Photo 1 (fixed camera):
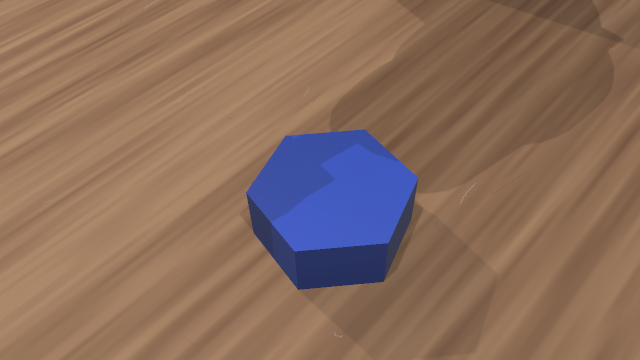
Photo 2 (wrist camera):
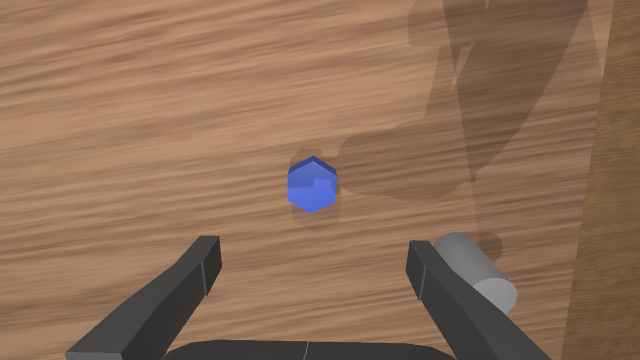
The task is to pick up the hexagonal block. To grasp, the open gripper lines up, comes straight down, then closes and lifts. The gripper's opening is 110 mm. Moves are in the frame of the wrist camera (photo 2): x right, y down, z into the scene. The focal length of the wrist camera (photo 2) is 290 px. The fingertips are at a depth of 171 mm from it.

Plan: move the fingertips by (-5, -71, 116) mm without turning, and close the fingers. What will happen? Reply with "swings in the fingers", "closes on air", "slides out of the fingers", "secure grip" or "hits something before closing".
slides out of the fingers

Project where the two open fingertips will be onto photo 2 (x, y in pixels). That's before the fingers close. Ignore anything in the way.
(256, 151) and (367, 154)

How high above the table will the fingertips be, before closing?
7 mm

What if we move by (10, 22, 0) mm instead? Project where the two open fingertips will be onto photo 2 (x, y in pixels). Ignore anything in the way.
(238, 288) and (424, 292)

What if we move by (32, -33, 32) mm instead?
(282, 192) and (439, 196)

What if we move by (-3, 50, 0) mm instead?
(215, 336) and (401, 339)

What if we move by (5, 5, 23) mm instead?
(240, 250) and (404, 254)
